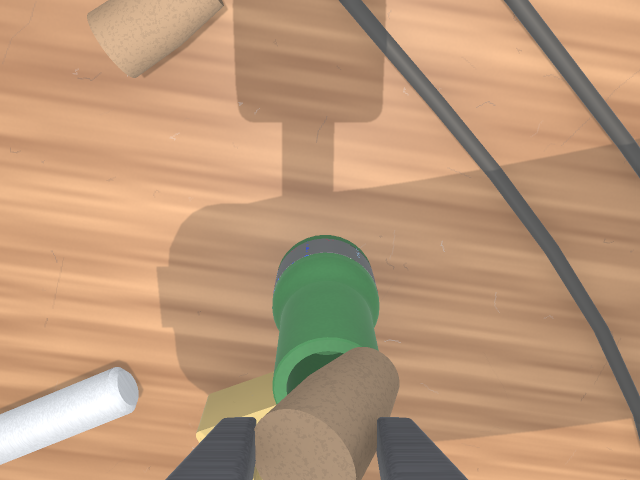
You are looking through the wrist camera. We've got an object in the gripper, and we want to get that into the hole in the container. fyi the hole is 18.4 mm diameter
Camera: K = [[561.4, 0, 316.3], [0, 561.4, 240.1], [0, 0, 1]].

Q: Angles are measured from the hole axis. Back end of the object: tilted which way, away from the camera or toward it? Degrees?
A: Toward the camera, 5°
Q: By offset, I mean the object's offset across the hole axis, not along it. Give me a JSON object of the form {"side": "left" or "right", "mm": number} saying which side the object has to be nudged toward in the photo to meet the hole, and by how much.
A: {"side": "left", "mm": 9}
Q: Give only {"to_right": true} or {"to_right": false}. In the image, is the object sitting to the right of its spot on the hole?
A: {"to_right": true}
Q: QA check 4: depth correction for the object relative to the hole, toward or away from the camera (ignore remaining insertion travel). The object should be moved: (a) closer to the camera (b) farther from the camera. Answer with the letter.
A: b
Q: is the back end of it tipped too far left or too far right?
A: left
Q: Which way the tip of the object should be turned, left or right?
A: It should be turned to the left.
